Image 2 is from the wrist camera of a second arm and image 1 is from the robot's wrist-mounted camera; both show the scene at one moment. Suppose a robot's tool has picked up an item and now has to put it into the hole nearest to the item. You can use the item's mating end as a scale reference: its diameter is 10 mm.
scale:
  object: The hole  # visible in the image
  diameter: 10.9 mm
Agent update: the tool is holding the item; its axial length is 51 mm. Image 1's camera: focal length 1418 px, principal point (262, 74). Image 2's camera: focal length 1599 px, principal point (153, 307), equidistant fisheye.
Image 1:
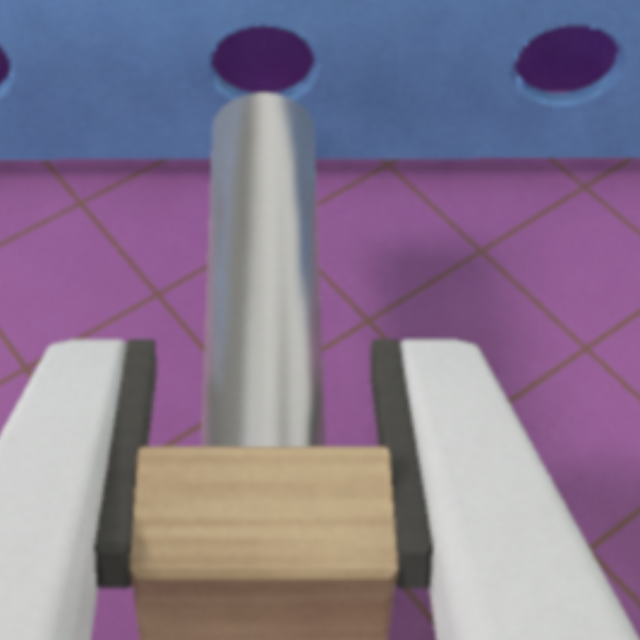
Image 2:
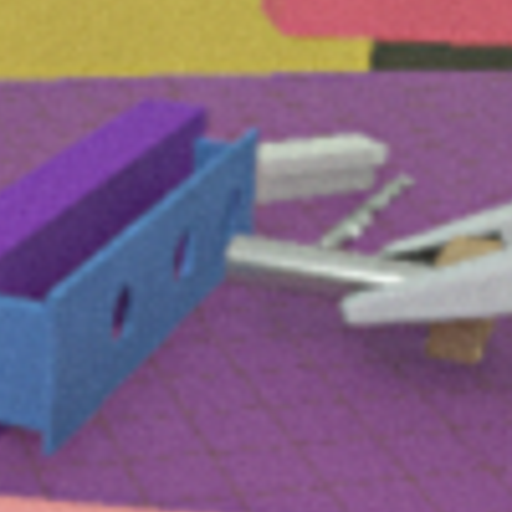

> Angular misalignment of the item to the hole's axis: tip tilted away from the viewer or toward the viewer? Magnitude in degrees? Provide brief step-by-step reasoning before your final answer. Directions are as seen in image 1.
Tip at (263, 129)
50 mm back along its center line: (263, 619)
If it were straight, that would be at (266, 623)
The difference has a component of 4.4 px toward the viewer
At about 6.22 px/mm, that's 4.4 / 6.22 = 0.7 mm
Its back end leans asin(0.7 / 50) = 1° that way, so its tip points away from the viewer
So: Away, 1°
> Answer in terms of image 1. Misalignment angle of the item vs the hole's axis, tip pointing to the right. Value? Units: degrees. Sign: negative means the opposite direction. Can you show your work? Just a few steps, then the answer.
Tip at (263, 129)
50 mm back along its center line: (263, 619)
If it were straight, that would be at (266, 623)
The difference has a component of 2.7 px to the left
At about 13.78 px/mm, that's 2.7 / 13.78 = 0.2 mm
Its back end leans asin(0.2 / 50) = 0° that way
So: 0
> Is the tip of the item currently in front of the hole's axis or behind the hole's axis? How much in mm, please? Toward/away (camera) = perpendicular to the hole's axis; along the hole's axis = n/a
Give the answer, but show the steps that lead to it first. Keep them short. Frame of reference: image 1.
Image 1: tip at (263, 129), hole at (263, 67)
Image 2: tip at (233, 260), hole at (183, 259)
Let g be the gap along the axis, d the offset away from image 1's camera, and s the offset to the right in image 1
s ≈ 0.0 mm
In image 1 it looks 6.2 mm out along the axis: 0.69 g + 0.72 d = 6.2
In image 2 it looks -1.4 mm across the axis (down is positive): 0.93 d - 0.37 s = -1.4
Solving: g = 10.6 mm, d = -1.5 mm
So: In front, 1.5 mm
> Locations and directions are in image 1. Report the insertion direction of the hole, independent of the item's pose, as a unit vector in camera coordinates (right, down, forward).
[0.00, -0.69, 0.72]
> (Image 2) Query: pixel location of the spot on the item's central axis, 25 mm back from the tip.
(357, 280)
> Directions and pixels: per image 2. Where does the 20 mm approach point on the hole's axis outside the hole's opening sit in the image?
(279, 275)
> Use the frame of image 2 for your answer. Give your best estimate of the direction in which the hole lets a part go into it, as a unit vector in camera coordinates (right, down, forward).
[-0.93, -0.17, 0.31]
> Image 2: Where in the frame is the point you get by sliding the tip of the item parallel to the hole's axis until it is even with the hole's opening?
(183, 252)
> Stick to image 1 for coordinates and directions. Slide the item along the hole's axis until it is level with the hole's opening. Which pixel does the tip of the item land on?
(262, 56)
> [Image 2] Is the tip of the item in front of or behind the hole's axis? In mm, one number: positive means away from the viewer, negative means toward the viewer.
-0.6
